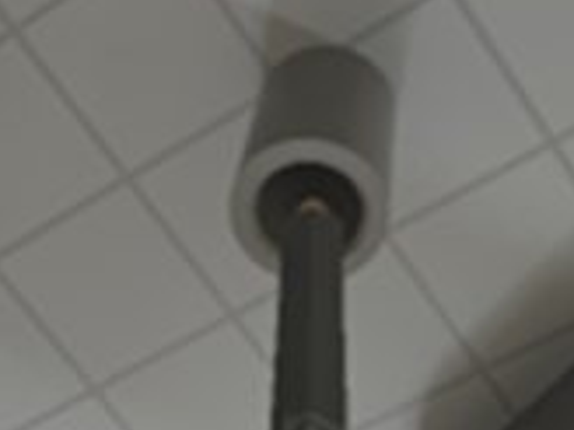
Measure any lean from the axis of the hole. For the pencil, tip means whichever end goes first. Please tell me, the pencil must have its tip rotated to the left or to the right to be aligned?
To the right.
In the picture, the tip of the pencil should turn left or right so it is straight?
right
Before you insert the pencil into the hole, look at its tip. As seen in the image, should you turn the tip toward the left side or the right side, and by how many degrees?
The right side, 3.4 degrees
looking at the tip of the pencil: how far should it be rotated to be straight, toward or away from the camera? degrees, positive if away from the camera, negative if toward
-4.5°
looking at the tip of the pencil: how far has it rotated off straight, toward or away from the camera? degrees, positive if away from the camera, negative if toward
+4.5°
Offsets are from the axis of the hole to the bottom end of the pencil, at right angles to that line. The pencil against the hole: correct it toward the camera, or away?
away
